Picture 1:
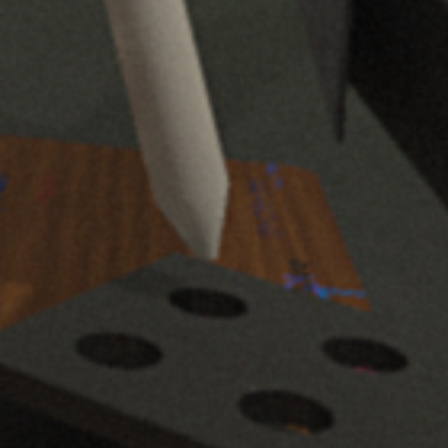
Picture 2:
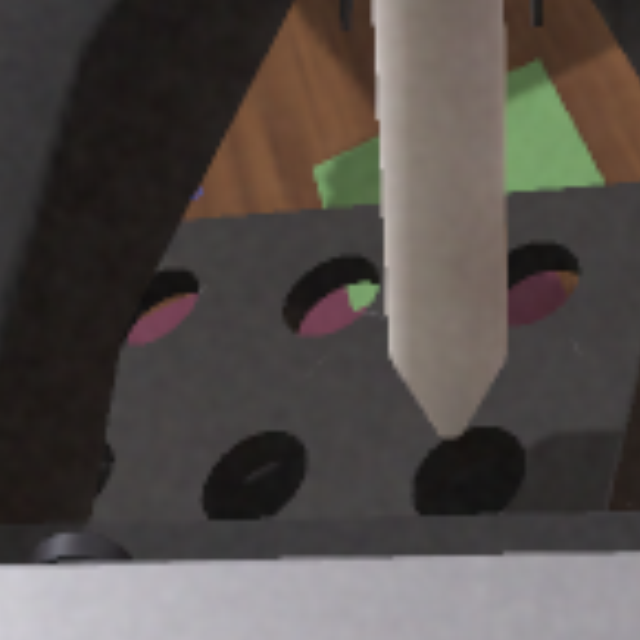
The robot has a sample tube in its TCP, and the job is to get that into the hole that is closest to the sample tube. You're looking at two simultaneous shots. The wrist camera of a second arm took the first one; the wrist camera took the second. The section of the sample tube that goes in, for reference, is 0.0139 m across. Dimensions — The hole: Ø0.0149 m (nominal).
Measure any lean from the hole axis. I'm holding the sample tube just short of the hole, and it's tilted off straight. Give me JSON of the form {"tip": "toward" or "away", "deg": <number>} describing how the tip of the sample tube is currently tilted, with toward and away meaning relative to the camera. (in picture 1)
{"tip": "toward", "deg": 3}
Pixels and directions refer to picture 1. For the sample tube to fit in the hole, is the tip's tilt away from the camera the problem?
No
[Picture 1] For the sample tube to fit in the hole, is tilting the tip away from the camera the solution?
Yes
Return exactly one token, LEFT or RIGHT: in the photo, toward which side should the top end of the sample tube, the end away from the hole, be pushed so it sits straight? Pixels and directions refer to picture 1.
RIGHT
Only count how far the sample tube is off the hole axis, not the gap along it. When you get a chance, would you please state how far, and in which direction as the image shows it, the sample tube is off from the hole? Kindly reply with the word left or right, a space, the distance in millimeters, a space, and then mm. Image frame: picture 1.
left 0.9 mm
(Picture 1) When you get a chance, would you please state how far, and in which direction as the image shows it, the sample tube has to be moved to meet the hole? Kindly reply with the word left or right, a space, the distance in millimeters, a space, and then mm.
right 0.9 mm
